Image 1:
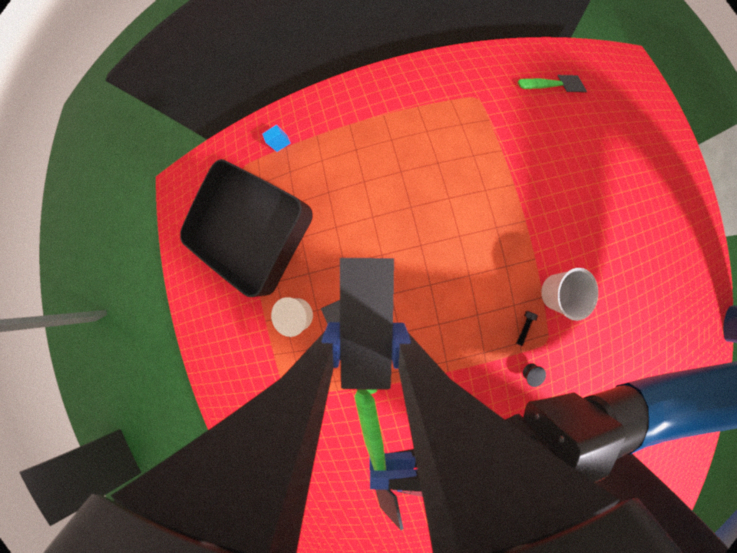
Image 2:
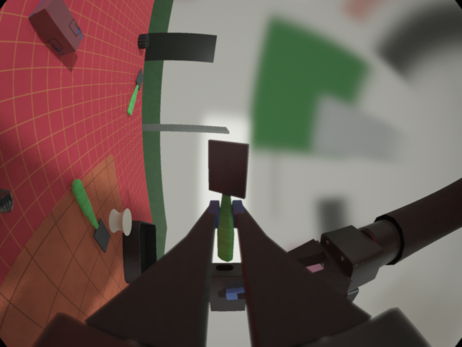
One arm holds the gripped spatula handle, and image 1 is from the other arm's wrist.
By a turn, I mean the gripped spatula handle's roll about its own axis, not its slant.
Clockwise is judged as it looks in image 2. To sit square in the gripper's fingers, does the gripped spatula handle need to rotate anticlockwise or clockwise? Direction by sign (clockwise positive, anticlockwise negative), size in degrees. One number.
-27
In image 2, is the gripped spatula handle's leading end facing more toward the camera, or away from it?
away
